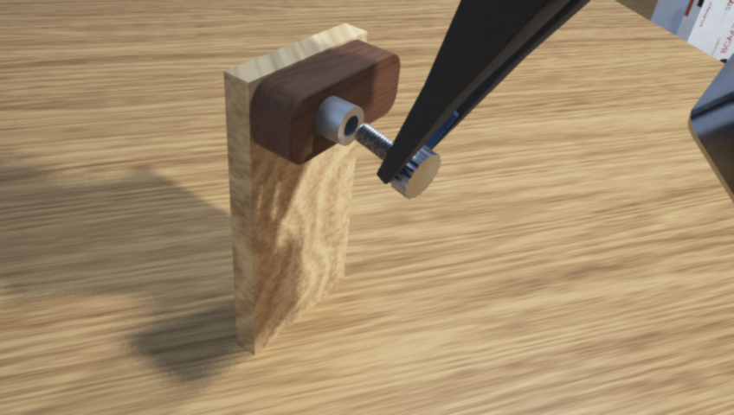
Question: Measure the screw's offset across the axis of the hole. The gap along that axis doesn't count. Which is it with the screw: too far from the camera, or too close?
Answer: Too close to the camera, 10.1 mm.
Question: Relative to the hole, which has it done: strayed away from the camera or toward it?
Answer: toward
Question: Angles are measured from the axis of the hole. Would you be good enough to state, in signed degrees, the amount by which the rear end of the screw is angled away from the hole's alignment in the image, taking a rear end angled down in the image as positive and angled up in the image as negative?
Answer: +10°
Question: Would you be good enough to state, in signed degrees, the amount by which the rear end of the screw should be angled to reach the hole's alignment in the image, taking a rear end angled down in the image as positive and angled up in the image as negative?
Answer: -10°
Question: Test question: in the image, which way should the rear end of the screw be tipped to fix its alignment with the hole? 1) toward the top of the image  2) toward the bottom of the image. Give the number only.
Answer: 1
